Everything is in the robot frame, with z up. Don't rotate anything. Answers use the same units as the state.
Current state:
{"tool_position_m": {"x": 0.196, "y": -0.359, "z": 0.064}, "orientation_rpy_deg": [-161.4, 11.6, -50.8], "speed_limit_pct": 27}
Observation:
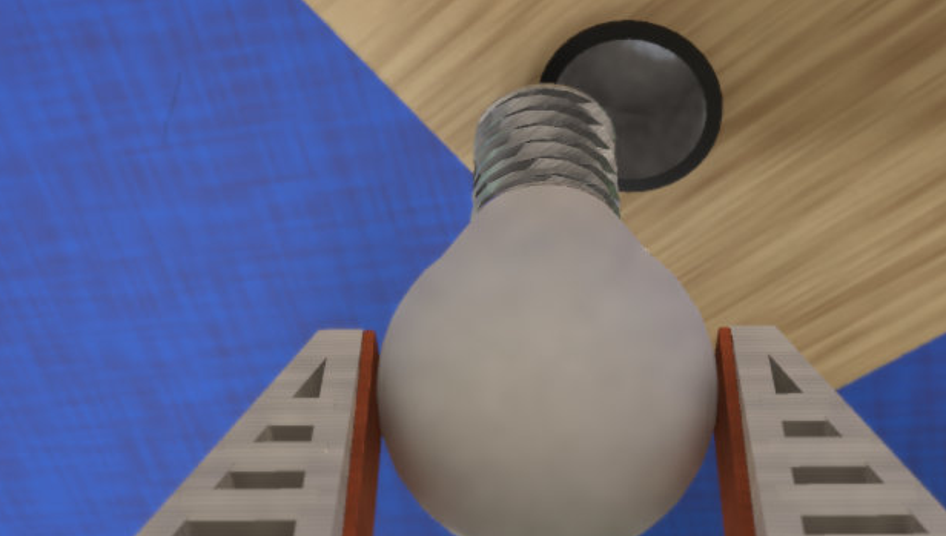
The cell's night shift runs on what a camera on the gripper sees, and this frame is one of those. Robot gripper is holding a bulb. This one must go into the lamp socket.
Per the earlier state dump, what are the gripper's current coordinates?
{"x": 0.196, "y": -0.359, "z": 0.064}
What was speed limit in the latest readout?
27%
